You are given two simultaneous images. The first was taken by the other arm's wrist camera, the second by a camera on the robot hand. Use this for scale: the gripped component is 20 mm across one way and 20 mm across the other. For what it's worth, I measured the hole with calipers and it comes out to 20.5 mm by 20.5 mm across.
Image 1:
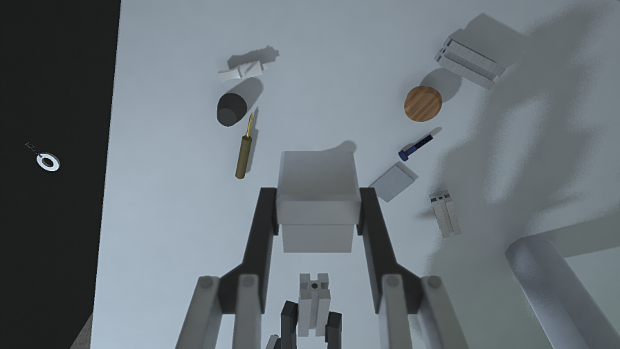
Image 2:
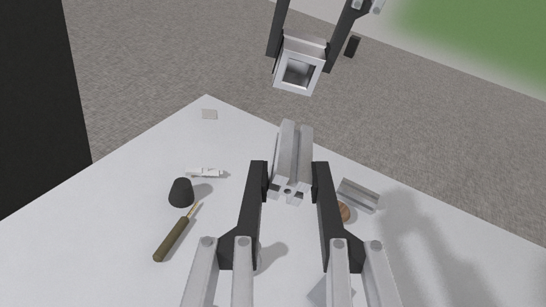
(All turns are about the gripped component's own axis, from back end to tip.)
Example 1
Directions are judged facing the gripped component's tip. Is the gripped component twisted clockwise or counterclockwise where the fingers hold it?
Counterclockwise

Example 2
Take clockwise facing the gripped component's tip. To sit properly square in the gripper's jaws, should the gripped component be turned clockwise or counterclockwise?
Clockwise

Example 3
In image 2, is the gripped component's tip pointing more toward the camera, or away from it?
Away

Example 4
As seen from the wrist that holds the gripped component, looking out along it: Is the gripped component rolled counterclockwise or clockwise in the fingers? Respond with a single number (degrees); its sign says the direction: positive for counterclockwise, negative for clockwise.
-19
